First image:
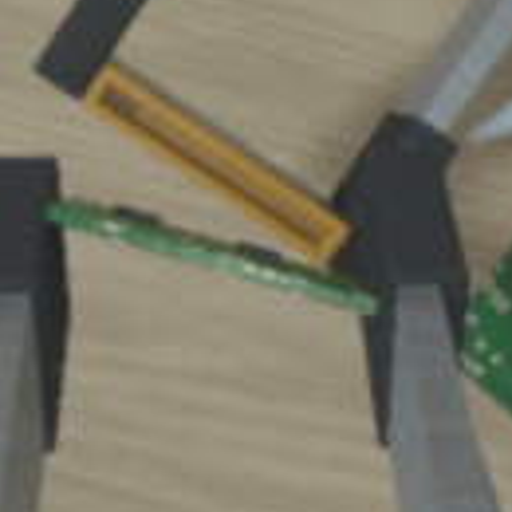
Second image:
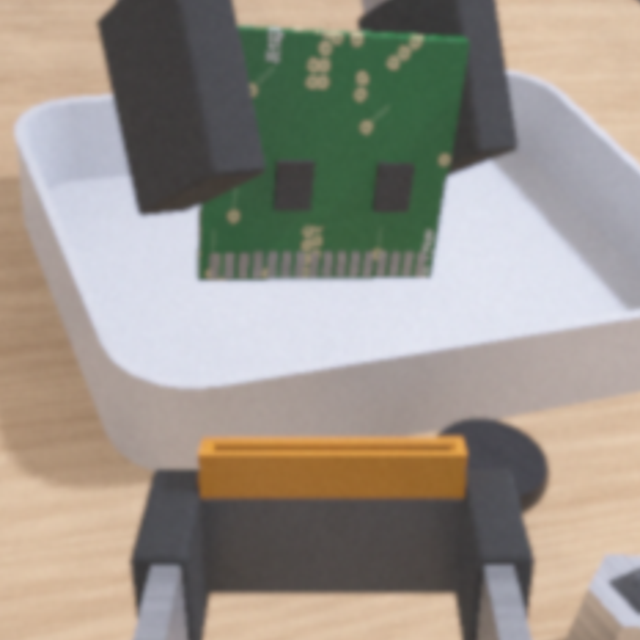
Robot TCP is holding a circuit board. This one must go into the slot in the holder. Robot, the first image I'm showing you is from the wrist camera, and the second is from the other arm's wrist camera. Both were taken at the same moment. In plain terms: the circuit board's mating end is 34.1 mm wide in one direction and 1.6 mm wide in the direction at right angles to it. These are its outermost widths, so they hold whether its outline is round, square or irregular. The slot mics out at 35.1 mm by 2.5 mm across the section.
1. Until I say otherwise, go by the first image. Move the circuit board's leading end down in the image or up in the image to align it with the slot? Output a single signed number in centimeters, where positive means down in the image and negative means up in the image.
-0.56

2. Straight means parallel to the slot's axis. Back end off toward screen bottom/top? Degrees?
Toward screen top, 8°

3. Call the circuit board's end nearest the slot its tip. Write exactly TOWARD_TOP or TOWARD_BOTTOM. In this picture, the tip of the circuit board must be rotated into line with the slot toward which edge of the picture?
TOWARD_TOP

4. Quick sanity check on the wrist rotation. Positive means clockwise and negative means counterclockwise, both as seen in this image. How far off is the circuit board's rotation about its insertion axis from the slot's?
-17°

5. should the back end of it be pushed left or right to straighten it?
right

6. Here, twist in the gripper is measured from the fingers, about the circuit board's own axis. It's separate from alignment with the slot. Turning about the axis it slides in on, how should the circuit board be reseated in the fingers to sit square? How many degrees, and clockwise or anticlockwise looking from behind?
17 degrees anticlockwise

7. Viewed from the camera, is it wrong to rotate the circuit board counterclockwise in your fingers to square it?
No

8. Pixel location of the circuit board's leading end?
(213, 243)

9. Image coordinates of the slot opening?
(215, 168)

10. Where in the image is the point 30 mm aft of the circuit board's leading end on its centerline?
(213, 260)

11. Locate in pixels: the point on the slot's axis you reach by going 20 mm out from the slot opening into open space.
(222, 192)

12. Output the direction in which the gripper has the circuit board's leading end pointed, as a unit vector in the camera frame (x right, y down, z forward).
[0.00, -0.10, 1.00]

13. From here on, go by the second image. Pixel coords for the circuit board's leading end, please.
(317, 278)

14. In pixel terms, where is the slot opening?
(332, 445)

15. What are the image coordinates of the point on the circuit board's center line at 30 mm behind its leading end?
(340, 46)

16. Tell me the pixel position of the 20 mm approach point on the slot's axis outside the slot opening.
(332, 312)

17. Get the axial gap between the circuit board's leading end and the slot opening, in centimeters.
2.32 cm

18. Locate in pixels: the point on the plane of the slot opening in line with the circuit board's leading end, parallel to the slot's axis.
(318, 431)

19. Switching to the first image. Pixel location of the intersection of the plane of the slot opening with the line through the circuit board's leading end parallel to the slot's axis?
(206, 210)
